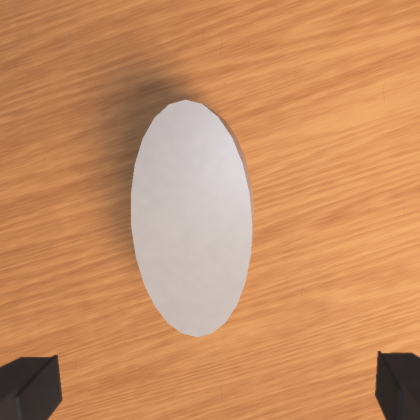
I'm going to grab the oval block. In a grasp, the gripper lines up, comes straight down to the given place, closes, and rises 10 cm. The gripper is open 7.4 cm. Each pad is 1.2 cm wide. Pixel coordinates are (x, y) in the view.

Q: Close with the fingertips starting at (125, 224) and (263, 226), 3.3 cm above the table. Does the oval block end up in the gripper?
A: Yes
